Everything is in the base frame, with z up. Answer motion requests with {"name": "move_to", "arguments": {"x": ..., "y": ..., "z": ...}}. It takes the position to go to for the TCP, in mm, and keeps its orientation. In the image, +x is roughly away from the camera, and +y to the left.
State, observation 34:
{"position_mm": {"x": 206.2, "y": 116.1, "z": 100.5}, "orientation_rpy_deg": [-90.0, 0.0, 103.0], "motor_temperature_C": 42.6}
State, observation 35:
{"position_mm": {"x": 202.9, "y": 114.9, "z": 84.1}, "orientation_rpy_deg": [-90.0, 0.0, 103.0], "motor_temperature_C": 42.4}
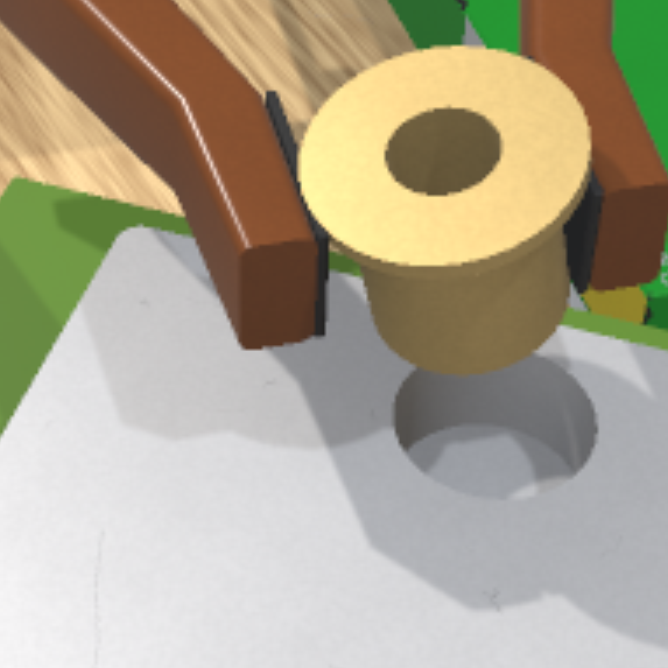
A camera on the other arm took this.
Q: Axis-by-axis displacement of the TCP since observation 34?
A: {"x": -3.3, "y": -1.2, "z": -16.4}
